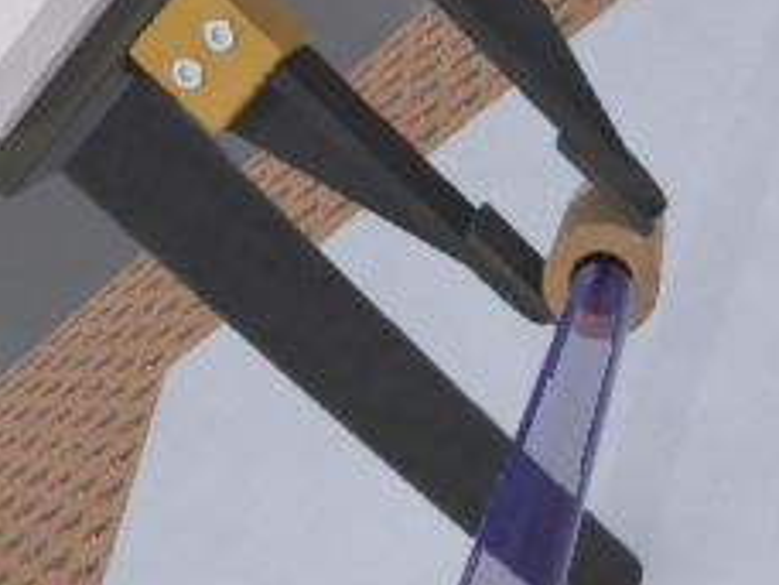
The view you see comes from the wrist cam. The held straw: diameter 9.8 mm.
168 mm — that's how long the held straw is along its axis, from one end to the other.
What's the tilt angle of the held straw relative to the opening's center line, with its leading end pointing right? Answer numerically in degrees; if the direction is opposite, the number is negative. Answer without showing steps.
2
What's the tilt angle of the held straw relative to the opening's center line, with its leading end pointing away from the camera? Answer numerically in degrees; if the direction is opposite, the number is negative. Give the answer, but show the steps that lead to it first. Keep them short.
Leading end at (603, 293)
50 mm back along its center line: (563, 423)
If it were straight, that would be at (579, 406)
The difference has a component of 20.4 px farther from the camera
At about 7.71 px/mm, that's 20.4 / 7.71 = 2.6 mm
Its tail end leans asin(2.6 / 50) = 3° that way, so its leading end points closer to the camera
Final answer: -3
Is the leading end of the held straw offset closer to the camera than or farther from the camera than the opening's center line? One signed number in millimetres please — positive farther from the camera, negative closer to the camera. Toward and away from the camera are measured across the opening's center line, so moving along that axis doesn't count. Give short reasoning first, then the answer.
Leading end at (603, 293), opening at (601, 283)
Gap along the axis ≈ 14.0 mm
Pushed straight in, it lands at (608, 270)
Its miss has a component of 14.9 px closer to the camera
Scale that way ≈ 6.03 px/mm
Offset = 14.9 / 6.03 = 2.5 mm
Final answer: -2.5
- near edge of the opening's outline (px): (608, 251)
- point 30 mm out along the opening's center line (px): (588, 339)
